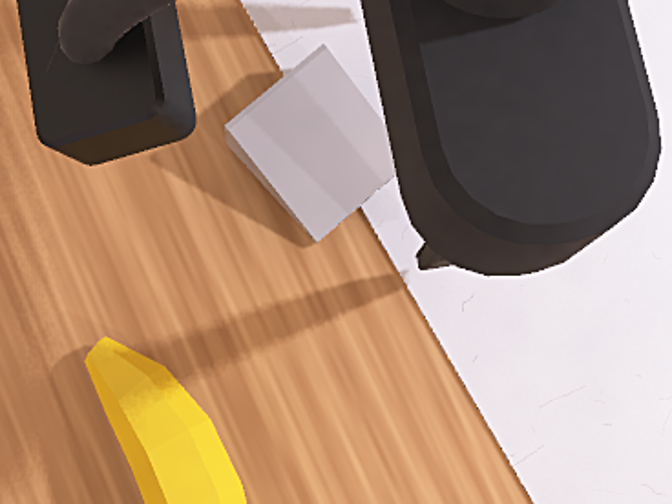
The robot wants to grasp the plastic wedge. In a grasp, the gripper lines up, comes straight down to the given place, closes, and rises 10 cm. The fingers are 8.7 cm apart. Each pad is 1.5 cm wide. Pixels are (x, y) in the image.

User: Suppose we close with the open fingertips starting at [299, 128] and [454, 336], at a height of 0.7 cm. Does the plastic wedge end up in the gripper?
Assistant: No
